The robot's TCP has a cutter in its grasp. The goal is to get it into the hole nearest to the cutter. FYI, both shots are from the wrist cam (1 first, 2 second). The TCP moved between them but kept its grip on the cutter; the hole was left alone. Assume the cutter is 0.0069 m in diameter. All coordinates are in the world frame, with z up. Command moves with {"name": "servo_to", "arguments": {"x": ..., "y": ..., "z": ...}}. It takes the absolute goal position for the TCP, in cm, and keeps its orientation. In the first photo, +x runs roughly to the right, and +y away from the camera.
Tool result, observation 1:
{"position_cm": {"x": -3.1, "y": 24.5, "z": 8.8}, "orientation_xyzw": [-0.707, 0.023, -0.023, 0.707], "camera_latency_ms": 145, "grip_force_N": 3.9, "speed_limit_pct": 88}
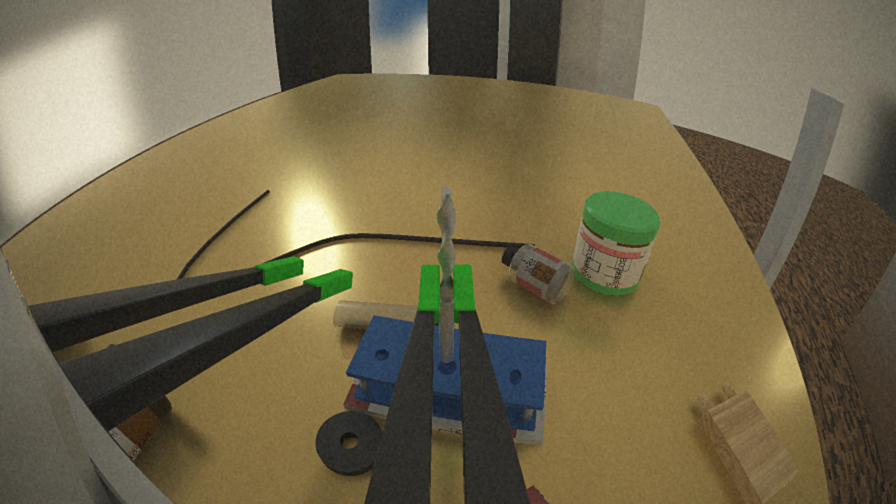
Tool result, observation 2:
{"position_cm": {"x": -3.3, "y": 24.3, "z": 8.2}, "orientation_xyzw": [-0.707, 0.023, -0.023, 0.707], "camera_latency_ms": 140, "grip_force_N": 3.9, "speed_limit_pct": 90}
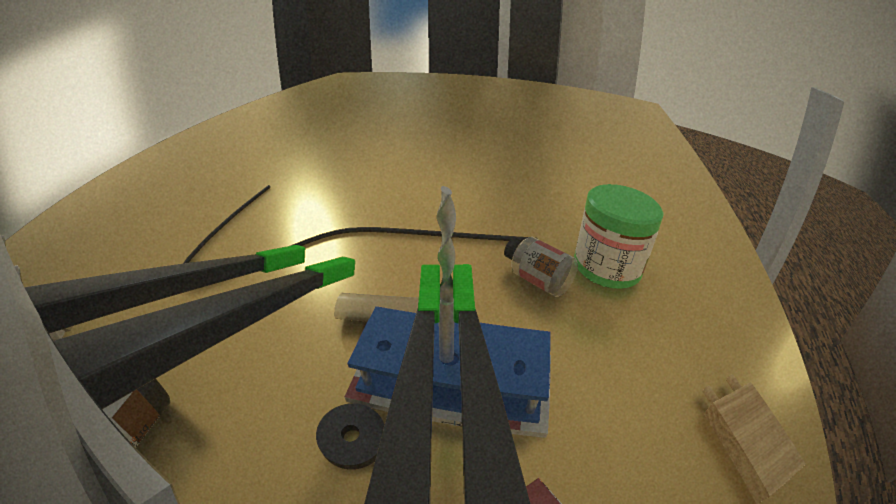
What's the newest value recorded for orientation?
[-0.707, 0.023, -0.023, 0.707]
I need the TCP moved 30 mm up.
{"name": "servo_to", "arguments": {"x": -3.3, "y": 24.3, "z": 11.2}}
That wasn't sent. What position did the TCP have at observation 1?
{"x": -3.1, "y": 24.5, "z": 8.8}
